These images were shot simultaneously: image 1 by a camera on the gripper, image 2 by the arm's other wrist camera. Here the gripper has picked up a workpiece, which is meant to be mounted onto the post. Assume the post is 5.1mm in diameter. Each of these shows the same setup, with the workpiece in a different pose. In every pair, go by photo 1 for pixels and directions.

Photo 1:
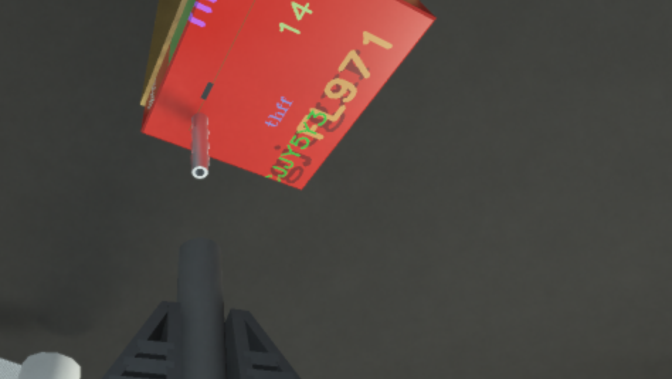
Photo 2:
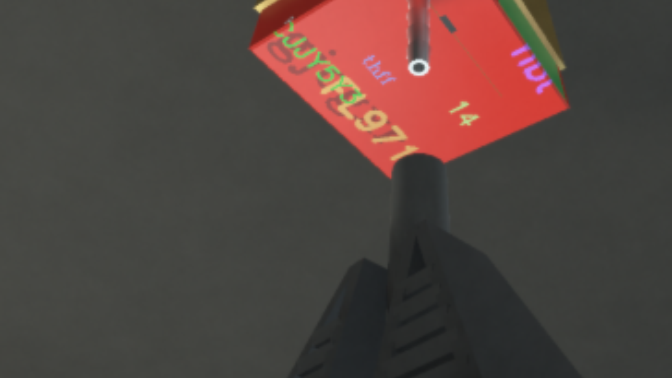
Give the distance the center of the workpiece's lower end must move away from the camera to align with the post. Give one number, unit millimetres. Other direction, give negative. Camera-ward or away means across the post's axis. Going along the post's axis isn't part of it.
0
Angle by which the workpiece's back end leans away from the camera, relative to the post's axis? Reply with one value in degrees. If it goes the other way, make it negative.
0
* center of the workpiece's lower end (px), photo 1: [200, 251]
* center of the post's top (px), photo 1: [199, 172]
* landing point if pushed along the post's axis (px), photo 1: [199, 172]

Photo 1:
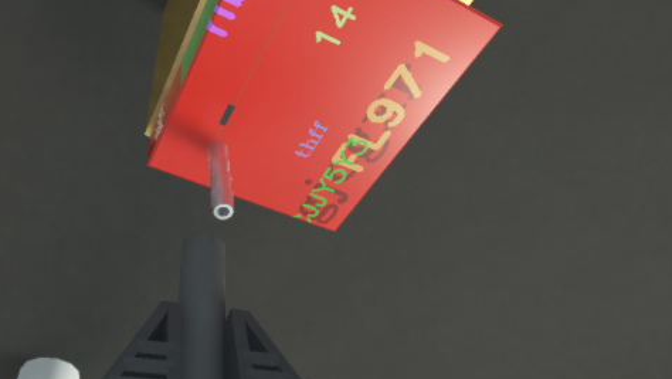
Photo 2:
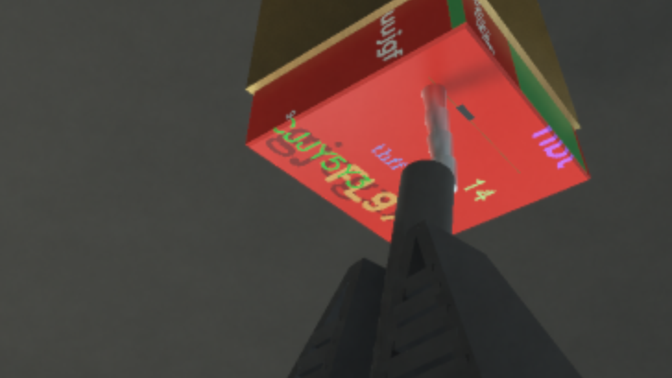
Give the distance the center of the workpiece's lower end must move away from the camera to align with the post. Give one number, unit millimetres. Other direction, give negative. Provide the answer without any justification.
-6
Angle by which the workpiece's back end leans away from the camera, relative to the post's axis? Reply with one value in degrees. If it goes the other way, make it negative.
+12
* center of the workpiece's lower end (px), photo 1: [203, 245]
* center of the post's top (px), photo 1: [223, 211]
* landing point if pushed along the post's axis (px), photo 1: [203, 237]

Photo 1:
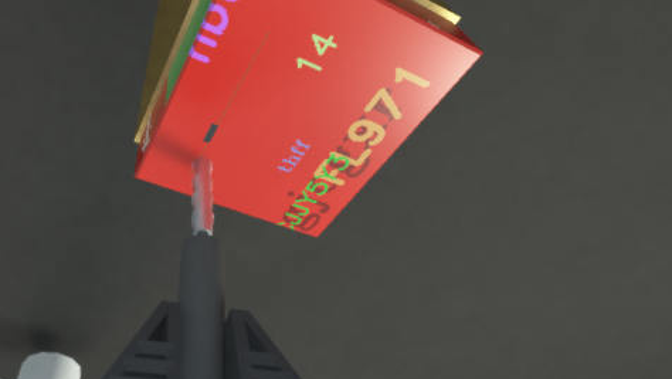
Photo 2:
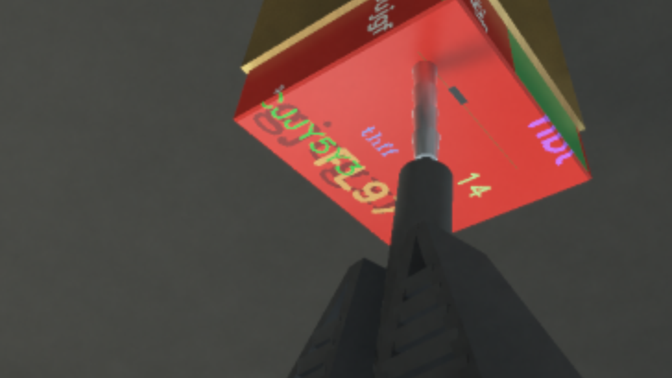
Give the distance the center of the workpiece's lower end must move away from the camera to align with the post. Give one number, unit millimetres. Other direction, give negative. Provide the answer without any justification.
0
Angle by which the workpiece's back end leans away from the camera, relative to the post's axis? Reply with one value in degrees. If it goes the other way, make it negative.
+6
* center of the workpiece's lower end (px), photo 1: [202, 246]
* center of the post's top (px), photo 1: [202, 234]
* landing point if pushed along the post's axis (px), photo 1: [202, 234]

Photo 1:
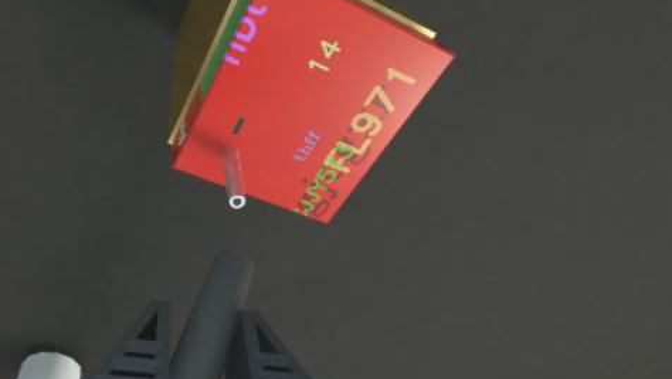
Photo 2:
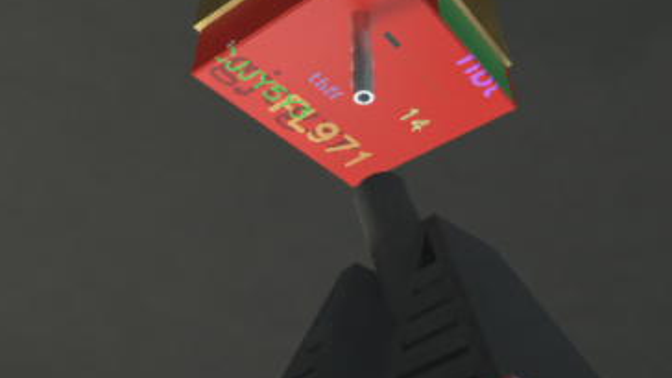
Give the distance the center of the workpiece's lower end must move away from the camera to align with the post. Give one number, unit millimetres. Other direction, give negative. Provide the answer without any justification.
+1
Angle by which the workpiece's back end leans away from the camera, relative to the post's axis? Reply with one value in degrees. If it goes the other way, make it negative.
-6
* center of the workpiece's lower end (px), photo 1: [233, 264]
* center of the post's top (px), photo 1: [237, 201]
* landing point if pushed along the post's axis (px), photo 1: [226, 200]

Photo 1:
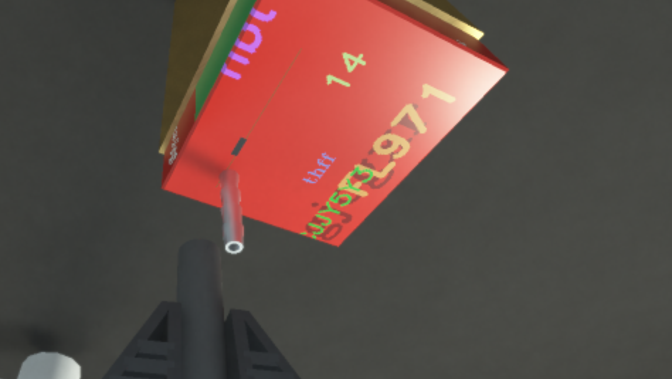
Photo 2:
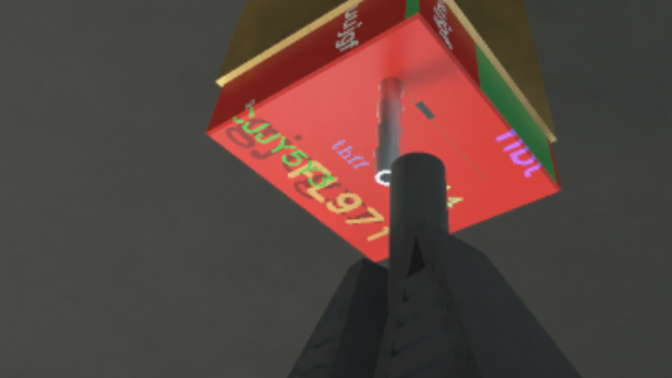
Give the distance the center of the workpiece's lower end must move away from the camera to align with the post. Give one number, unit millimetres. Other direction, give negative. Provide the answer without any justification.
+2
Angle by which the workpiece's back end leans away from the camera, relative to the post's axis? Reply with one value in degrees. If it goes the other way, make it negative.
-1
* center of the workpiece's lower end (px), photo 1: [199, 252]
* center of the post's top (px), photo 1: [234, 247]
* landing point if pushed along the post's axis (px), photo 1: [199, 242]

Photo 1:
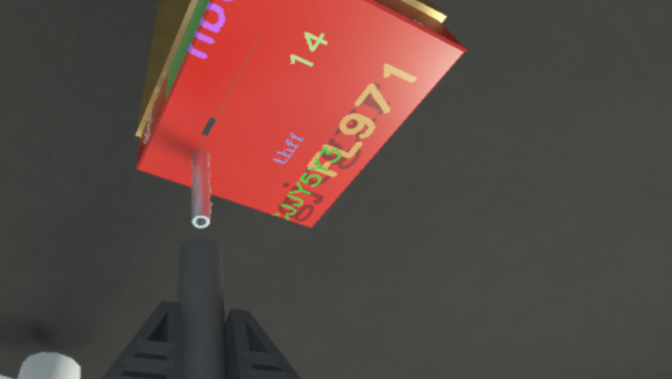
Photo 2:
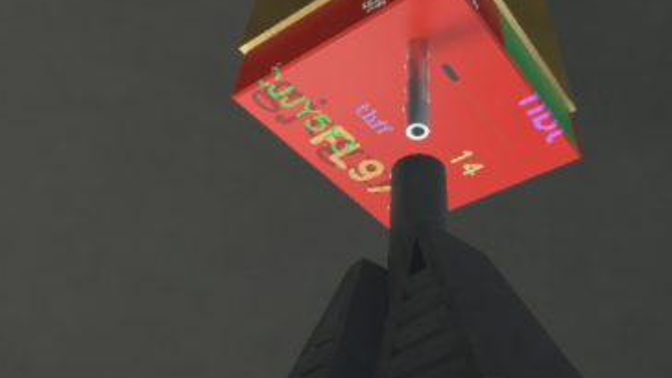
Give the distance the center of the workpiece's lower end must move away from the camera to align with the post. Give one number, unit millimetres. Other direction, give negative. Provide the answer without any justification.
0
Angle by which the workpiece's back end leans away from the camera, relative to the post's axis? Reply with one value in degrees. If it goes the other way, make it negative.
0
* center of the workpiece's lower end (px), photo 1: [200, 251]
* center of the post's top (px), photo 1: [201, 221]
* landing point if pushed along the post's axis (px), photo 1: [200, 221]
